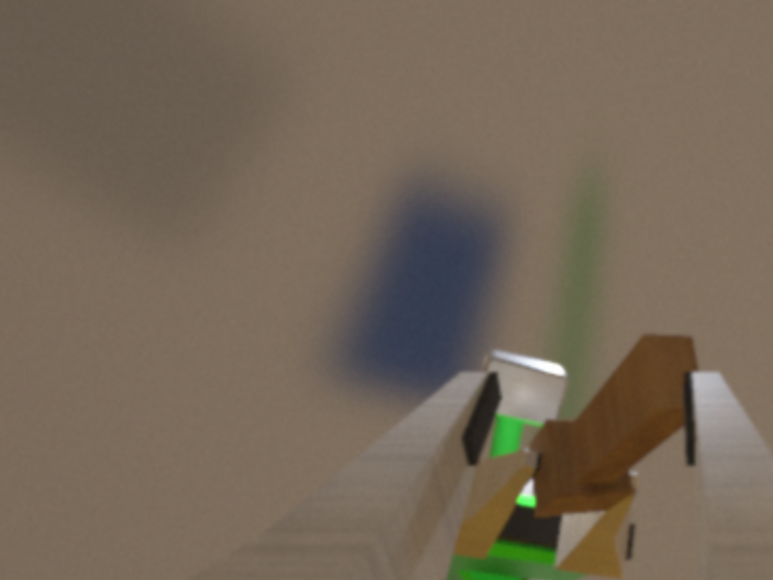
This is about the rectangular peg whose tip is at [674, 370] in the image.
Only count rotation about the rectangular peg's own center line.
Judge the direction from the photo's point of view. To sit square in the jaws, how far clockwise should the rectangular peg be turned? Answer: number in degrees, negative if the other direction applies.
14.8
